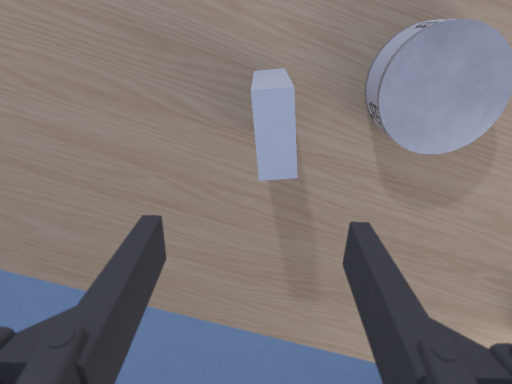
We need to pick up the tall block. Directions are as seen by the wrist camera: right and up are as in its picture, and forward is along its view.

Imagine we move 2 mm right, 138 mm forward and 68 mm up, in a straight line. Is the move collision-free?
Yes.
